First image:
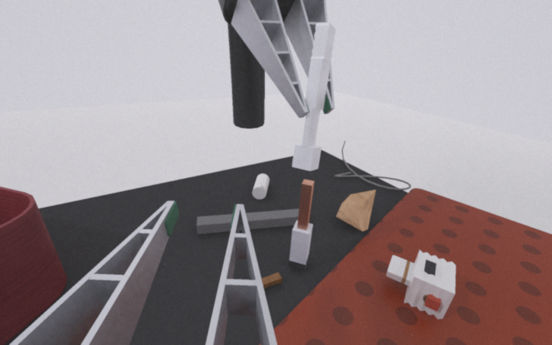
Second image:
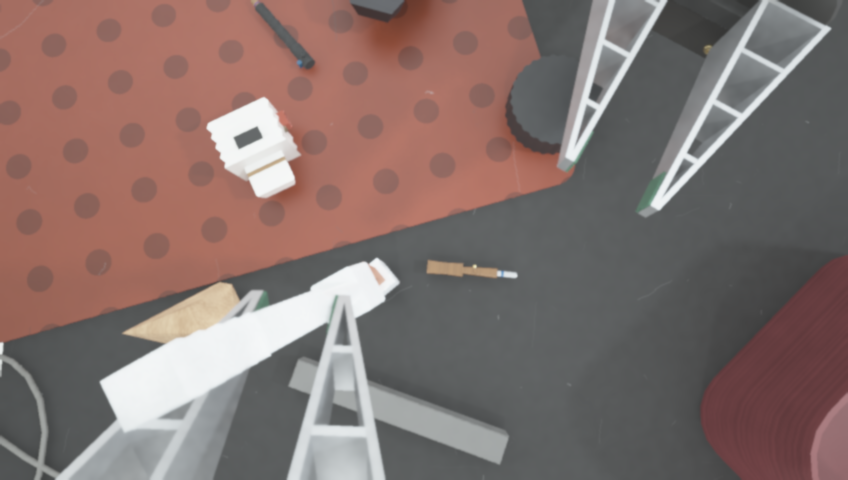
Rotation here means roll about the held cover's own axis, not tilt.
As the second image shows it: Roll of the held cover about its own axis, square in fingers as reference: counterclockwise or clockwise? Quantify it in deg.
Counterclockwise, 31°
